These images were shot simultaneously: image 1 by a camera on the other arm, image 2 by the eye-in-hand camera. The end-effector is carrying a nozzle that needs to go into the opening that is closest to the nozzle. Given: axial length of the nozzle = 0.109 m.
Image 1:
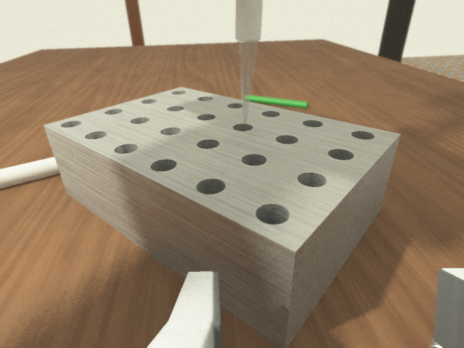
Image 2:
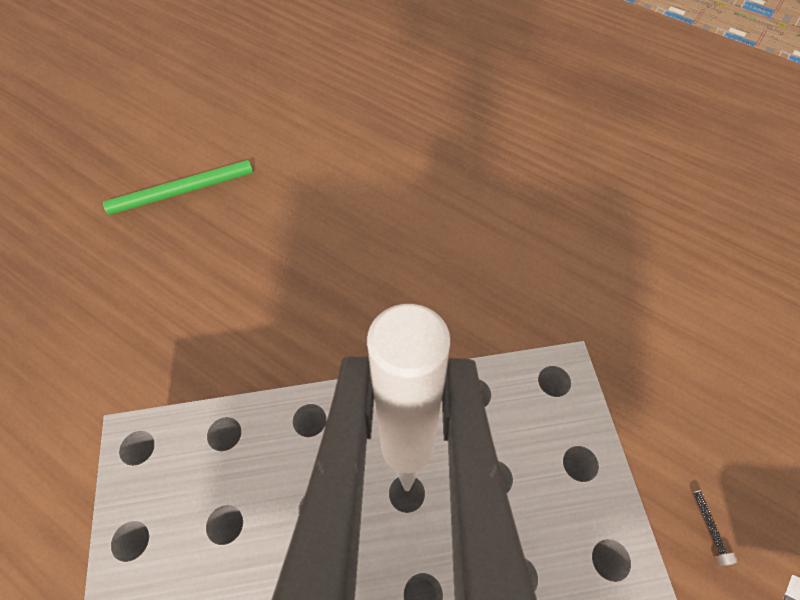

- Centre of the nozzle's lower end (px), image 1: [244, 124]
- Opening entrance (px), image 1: [242, 127]
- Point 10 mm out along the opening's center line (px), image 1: [242, 111]
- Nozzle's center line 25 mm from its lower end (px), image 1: [246, 81]
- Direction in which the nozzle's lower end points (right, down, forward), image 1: [-0.02, 0.88, 0.47]
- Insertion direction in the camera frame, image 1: [0.02, 0.87, 0.50]
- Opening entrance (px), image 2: [406, 493]
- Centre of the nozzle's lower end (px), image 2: [407, 487]
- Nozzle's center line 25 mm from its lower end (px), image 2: [407, 468]
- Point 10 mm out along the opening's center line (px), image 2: [407, 488]
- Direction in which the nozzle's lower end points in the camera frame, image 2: [0.01, 0.52, 0.85]
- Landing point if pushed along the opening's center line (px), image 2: [407, 488]
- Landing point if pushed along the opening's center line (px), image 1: [244, 126]
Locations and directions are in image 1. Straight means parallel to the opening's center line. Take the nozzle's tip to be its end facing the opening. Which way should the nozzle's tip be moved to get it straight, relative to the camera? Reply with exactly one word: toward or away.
away
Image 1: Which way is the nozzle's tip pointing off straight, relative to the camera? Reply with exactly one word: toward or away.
toward
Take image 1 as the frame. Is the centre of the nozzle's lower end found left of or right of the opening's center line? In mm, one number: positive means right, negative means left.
+1
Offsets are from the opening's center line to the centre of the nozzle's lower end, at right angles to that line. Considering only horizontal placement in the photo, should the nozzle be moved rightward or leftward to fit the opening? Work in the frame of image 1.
It should be moved leftward.
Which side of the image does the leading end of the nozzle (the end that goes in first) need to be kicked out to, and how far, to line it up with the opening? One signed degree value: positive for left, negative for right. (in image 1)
-2°
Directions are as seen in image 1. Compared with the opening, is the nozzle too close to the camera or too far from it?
Too far
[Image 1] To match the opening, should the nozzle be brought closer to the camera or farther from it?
Closer
